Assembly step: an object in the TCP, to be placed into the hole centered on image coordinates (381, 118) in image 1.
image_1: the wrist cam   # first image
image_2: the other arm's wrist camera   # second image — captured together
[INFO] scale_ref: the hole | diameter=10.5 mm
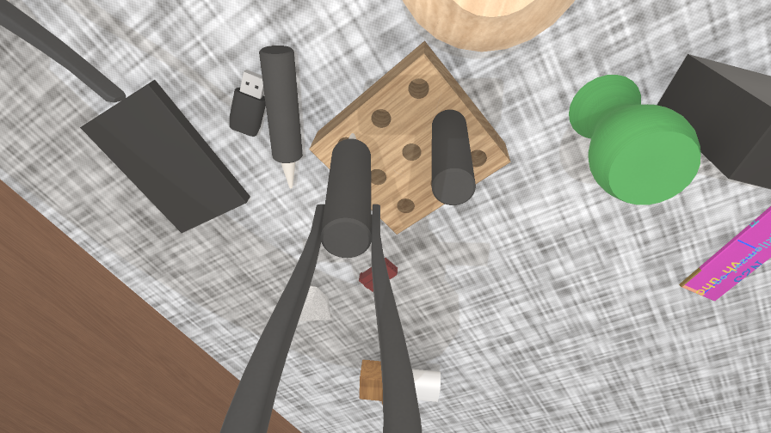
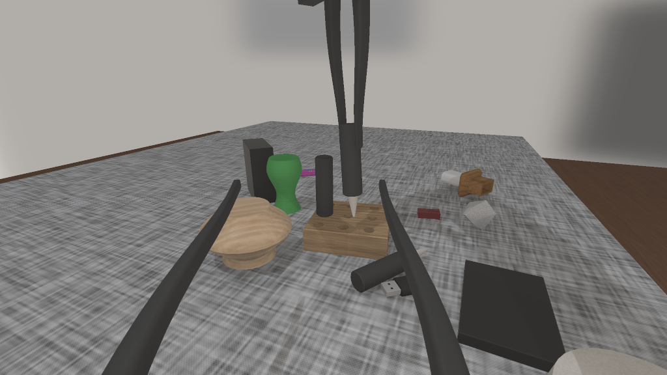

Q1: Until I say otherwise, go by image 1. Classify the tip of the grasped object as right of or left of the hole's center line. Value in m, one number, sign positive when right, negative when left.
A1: -0.0117
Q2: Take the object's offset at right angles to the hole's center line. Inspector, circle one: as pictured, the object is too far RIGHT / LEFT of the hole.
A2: Left
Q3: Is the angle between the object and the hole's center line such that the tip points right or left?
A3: Left
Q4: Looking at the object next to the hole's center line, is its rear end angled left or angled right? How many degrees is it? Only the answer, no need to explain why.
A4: 6 degrees right
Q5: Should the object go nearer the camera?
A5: Yes
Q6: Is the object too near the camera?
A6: No
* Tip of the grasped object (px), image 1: [352, 135]
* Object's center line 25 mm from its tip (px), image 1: [351, 158]
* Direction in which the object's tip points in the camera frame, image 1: [-0.03, -0.58, 0.81]
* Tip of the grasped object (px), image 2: [353, 216]
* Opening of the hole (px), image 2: [343, 227]
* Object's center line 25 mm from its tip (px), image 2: [352, 190]
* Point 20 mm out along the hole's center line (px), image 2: [343, 208]
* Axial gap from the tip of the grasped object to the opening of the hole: 0.0162 m
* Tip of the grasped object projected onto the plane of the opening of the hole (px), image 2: [353, 231]
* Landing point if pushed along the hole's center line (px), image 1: [357, 121]
